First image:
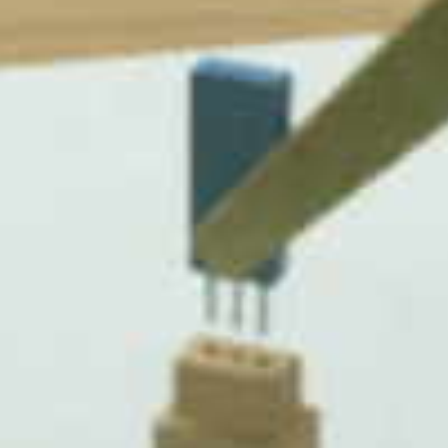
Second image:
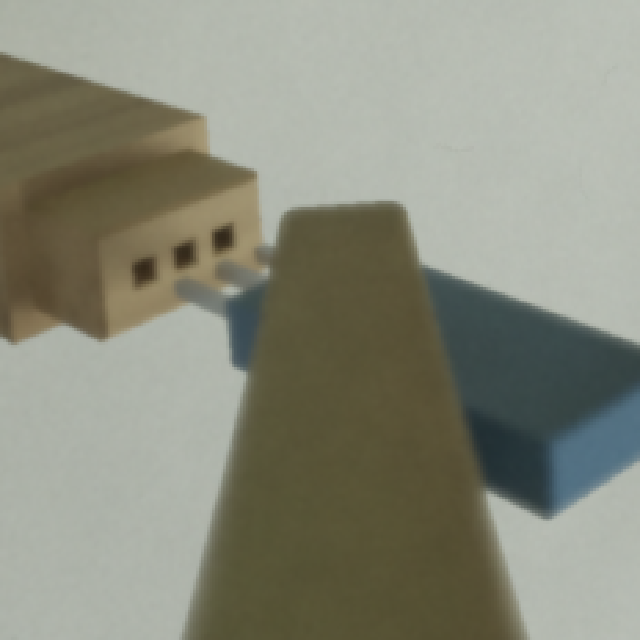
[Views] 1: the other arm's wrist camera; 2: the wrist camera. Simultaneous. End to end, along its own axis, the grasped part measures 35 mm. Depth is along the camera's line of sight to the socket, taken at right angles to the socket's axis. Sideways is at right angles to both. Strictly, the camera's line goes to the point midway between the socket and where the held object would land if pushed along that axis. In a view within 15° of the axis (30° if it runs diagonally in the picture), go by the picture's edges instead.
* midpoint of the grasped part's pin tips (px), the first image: (237, 328)
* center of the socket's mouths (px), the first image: (237, 355)
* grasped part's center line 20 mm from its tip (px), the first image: (239, 182)
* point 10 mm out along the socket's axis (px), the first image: (237, 285)
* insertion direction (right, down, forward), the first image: [-0.01, 0.81, 0.59]
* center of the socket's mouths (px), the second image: (185, 255)
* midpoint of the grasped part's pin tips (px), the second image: (221, 269)
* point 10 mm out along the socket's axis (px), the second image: (277, 293)
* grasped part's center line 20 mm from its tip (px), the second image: (427, 356)
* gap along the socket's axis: 4.0 mm
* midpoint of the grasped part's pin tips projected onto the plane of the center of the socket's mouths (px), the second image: (185, 254)
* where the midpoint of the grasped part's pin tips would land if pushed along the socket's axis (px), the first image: (236, 355)

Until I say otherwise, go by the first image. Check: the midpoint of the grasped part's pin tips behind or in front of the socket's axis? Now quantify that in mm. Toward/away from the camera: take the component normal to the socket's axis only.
0.0 mm

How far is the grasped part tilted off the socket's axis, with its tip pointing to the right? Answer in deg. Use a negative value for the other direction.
0
